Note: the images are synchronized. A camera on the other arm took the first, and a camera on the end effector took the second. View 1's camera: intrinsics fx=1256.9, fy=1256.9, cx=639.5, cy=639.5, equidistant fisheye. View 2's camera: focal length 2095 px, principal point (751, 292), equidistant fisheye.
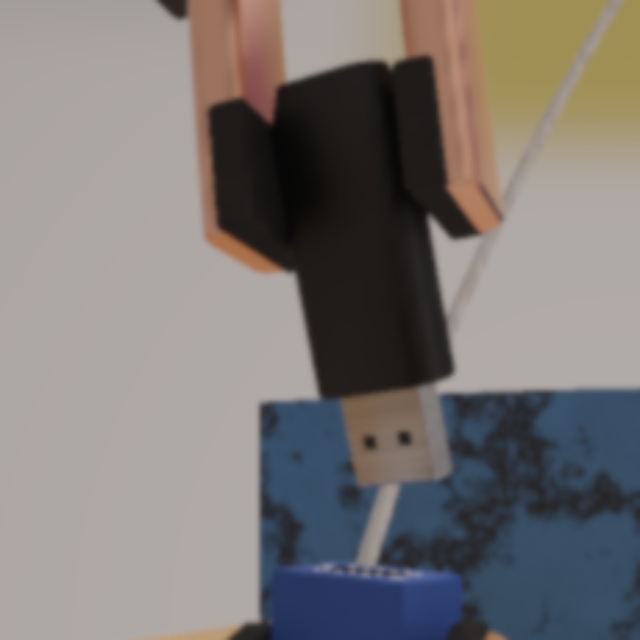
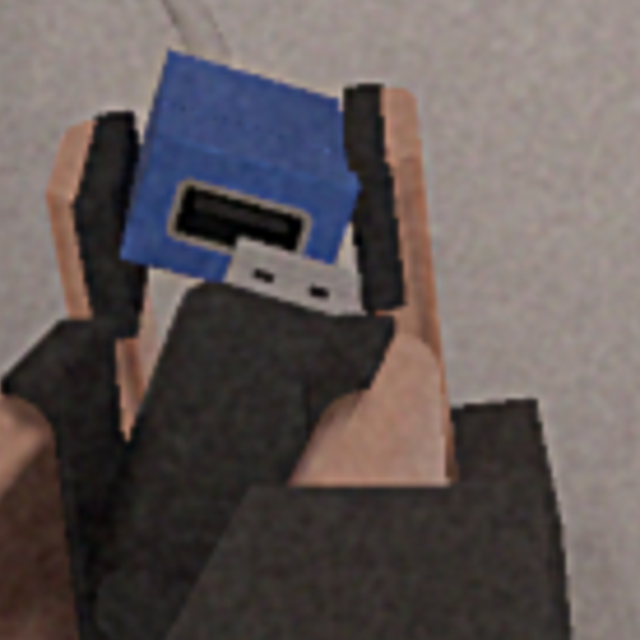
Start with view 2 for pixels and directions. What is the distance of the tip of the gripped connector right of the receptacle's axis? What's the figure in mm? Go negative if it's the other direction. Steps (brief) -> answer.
Leading end at (294, 274), receptacle at (239, 224)
Gap along the axis ≈ 12.2 mm
Pushed straight in, it lands at (290, 236)
Its miss has a component of 50.7 px right
Scale that way ≈ 9.99 px/mm
Offset = 50.7 / 9.99 = 5.1 mm
Answer: +5.1

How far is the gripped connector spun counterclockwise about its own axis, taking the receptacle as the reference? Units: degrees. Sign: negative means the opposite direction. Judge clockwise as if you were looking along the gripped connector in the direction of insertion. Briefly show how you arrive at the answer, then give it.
Across its leading end, its midline runs from (234, 255) to (355, 292)
Matched to the receptacle, that would run from (234, 254) to (354, 293)
So it's rolled about 2° counterclockwise
Answer: +2

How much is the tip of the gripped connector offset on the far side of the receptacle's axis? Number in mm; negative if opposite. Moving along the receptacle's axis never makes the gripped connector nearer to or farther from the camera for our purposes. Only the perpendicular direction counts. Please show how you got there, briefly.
View 2: leading end at (294, 274), receptacle at (239, 224)
View 1: leading end at (405, 479), receptacle at (366, 571)
Let g be the gap along the axis, d the offset away from view 2's camera, and s the offset to the right in view 2
s ≈ 5.1 mm
In view 2 it looks 4.7 mm out along the axis: 0.28 g + 0.96 d - 0.04 s = 4.7
In view 1 it looks 11.8 mm out along the axis: 0.99 g - 0.1 d - 0.03 s = 11.8
Solving: g = 12.2 mm, d = 1.5 mm
Answer: +1.5

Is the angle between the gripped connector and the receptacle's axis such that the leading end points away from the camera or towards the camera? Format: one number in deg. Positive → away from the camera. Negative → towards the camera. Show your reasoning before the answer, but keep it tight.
Leading end at (294, 274)
30 mm back along its center line: (240, 453)
If it were straight, that would be at (307, 388)
The difference has a component of 65.7 px away from the camera
At about 11.42 px/mm, that's 65.7 / 11.42 = 5.8 mm
Its rear end leans asin(5.8 / 30) = 11° that way, so its leading end points towards the camera
Answer: -11

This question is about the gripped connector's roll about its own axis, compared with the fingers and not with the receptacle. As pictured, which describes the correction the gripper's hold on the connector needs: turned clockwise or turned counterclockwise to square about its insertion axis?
It needs to be turned counterclockwise.

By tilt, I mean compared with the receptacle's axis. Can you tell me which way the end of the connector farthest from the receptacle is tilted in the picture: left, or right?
Left

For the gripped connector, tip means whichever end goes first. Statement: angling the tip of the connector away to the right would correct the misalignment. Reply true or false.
false
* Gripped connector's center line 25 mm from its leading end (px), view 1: (368, 286)
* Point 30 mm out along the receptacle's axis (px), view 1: (377, 340)
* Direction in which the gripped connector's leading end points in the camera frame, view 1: [0.15, 0.93, 0.32]
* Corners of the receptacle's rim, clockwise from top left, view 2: (185, 184), (306, 218), (291, 264), (172, 231)
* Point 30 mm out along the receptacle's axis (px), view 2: (241, 324)
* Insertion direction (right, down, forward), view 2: [-0.24, -0.32, 0.92]
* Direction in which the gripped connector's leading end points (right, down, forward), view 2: [-0.04, -0.50, 0.87]
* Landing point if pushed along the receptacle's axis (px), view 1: (401, 574)

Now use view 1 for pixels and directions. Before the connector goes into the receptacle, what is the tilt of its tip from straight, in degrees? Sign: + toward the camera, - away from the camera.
-8°
